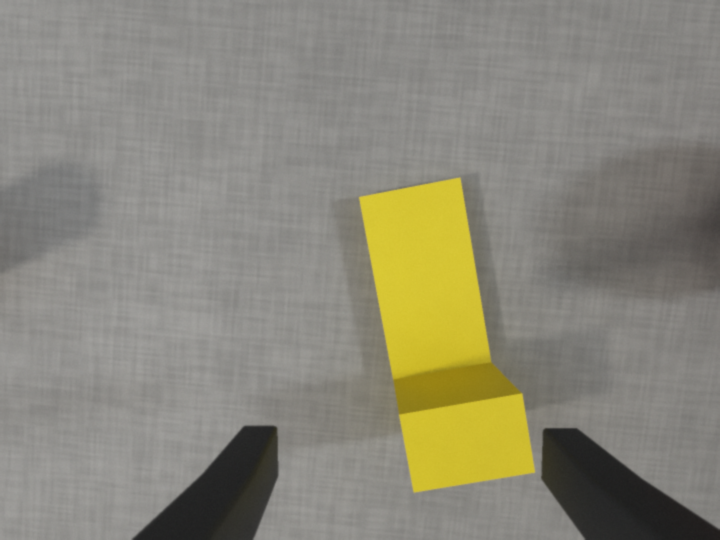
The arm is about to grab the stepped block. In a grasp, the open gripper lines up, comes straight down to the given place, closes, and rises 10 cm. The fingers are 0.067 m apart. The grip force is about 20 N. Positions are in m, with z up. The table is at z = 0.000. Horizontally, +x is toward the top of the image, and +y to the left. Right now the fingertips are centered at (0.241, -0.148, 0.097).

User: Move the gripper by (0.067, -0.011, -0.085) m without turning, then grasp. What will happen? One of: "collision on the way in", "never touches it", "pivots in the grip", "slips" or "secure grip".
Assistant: never touches it

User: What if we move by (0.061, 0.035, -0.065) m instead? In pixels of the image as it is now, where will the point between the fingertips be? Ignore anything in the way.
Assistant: (308, 223)

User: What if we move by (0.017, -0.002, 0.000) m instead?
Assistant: (418, 387)
